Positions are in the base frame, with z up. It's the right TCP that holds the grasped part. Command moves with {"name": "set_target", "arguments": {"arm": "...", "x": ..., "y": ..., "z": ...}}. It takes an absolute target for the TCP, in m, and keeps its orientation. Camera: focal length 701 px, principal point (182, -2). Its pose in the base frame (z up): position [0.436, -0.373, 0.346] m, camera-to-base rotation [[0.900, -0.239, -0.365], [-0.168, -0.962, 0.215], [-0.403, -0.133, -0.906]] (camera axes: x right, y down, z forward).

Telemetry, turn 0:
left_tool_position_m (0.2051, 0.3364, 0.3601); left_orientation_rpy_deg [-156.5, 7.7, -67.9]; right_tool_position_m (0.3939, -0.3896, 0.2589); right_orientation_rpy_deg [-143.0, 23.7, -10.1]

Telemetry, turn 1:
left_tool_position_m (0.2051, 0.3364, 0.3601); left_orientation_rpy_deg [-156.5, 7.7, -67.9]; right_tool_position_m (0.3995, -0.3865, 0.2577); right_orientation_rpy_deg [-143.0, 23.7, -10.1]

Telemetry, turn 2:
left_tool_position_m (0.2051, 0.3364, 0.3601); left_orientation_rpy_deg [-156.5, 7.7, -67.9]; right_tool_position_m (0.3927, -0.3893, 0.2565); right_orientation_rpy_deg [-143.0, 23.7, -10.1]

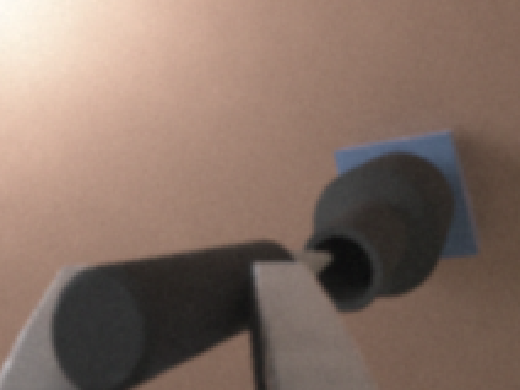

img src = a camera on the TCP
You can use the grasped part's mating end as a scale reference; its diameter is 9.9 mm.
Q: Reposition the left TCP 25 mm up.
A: {"name": "set_target", "arguments": {"arm": "left", "x": 0.2051, "y": 0.3364, "z": 0.3851}}
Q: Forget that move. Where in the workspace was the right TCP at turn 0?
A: (0.3939, -0.3896, 0.2589)
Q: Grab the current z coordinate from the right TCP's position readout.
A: 0.2565 m
